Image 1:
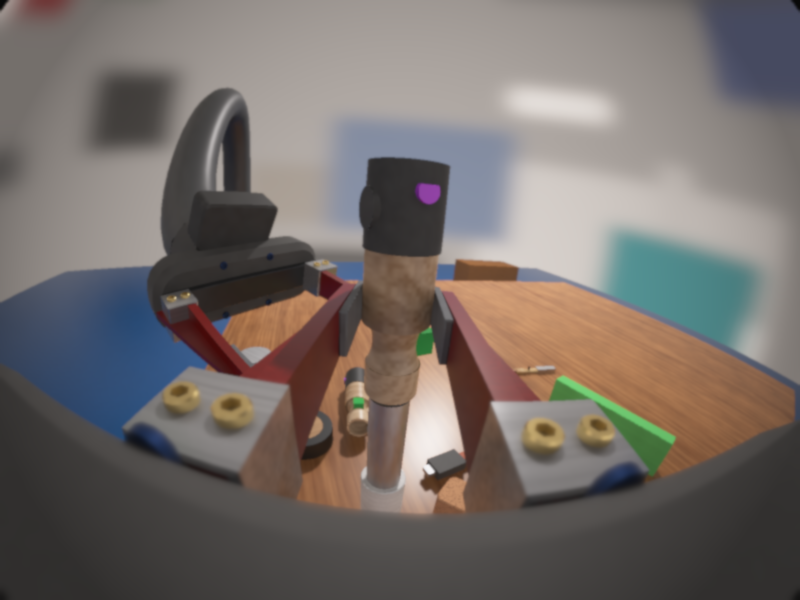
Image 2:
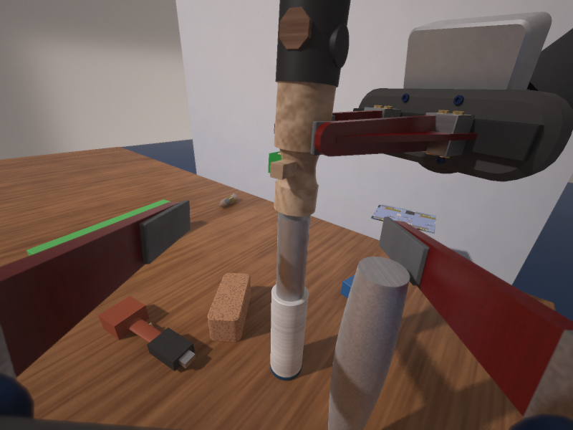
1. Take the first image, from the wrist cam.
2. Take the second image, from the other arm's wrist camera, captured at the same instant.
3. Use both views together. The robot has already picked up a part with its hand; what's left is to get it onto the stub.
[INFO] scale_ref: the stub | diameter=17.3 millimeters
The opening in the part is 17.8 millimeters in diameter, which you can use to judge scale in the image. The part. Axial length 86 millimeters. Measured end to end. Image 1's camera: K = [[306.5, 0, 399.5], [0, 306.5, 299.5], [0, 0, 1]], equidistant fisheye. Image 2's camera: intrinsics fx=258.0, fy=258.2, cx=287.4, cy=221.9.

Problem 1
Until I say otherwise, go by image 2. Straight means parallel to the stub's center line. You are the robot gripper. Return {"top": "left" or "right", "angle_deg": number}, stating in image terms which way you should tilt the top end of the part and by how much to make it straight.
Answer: {"top": "left", "angle_deg": 2.2}

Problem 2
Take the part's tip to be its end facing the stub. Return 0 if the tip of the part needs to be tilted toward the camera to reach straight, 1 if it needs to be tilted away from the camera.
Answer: 1

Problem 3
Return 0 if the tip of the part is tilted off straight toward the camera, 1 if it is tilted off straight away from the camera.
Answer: 0

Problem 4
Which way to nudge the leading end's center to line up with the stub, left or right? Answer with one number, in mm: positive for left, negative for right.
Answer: 0

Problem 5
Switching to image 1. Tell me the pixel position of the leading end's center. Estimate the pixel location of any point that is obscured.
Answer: (390, 388)

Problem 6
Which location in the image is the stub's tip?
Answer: (389, 395)

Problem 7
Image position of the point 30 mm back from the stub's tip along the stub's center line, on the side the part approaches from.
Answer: (395, 328)

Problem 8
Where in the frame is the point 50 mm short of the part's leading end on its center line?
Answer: (400, 268)

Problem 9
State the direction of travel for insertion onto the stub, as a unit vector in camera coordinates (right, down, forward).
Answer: [-0.08, 0.95, 0.29]

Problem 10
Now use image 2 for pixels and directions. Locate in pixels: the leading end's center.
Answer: (294, 208)

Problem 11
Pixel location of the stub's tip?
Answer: (294, 213)

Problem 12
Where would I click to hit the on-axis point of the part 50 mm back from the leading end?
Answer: (304, 102)

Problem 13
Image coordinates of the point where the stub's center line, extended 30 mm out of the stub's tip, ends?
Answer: (297, 156)

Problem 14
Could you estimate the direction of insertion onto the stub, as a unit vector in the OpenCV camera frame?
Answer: [-0.04, 0.89, 0.45]

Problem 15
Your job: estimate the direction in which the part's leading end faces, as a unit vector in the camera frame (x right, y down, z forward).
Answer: [-0.08, 0.90, 0.42]

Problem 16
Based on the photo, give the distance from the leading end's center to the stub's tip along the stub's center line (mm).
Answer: 3 mm

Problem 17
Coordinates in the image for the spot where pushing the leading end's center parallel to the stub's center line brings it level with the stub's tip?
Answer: (294, 213)

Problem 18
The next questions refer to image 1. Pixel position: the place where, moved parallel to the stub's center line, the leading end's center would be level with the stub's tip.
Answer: (389, 395)
